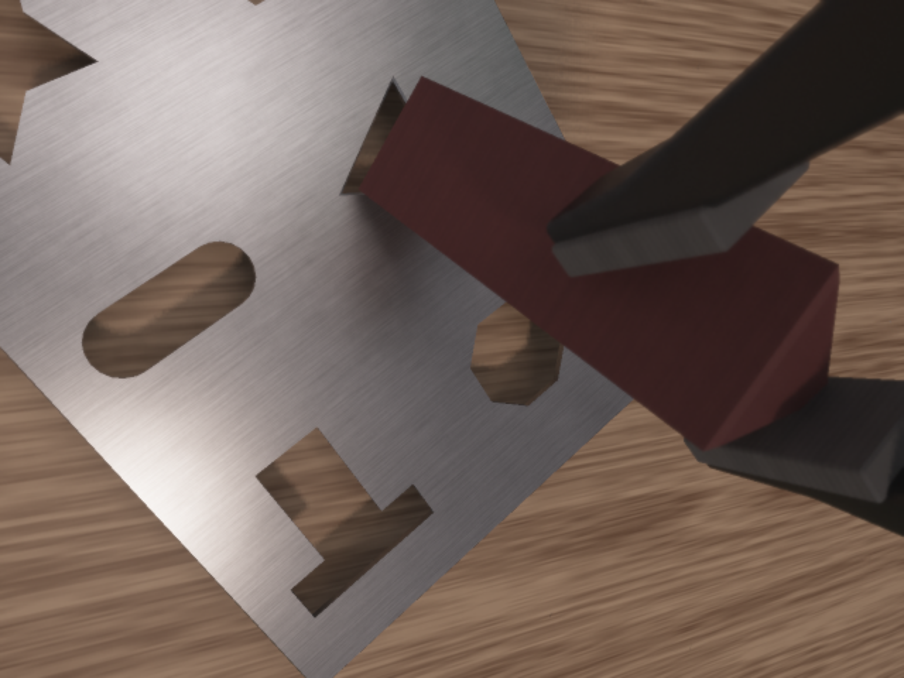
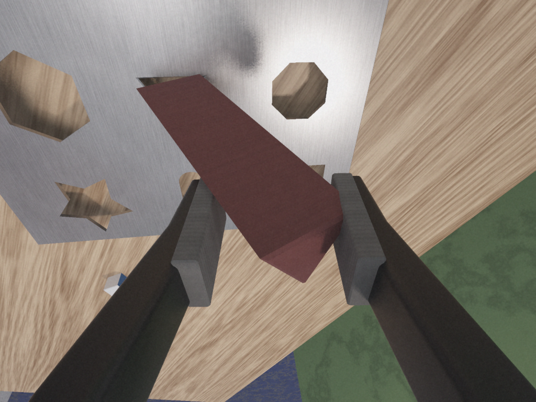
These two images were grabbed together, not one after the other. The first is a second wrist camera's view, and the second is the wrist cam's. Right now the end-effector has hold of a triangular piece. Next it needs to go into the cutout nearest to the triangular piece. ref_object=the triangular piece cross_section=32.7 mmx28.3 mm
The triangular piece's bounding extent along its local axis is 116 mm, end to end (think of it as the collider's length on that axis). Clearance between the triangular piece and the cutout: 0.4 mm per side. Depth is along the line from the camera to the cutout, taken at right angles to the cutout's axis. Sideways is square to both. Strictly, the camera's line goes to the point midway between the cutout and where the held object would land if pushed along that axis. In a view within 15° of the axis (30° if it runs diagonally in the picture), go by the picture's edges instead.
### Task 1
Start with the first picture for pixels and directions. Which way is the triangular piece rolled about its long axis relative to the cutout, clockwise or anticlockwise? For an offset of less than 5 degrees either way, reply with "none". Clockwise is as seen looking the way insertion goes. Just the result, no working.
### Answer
none
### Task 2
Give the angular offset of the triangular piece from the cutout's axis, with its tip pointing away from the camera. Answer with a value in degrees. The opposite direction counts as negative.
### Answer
-1
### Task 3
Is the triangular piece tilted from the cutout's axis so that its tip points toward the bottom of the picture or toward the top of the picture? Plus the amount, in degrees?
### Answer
Up, 26 degrees
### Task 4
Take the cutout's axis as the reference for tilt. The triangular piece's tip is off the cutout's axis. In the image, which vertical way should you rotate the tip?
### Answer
Down
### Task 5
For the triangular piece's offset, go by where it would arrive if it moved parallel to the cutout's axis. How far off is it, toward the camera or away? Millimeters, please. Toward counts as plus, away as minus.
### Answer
-2 mm
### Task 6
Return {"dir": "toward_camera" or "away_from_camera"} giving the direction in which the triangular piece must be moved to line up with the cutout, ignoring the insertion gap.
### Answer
{"dir": "toward_camera"}
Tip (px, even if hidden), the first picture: (413, 148)
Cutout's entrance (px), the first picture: (399, 154)
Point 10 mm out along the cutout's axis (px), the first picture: (412, 149)
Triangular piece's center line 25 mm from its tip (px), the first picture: (465, 179)
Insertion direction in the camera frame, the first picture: [-0.43, -0.11, 0.90]
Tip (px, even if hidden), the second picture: (172, 98)
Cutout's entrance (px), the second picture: (175, 96)
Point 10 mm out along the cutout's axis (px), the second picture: (172, 103)
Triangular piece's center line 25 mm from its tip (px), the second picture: (190, 118)
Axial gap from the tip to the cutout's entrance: 7 mm
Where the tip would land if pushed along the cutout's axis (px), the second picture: (174, 93)
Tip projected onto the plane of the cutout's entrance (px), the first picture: (403, 151)
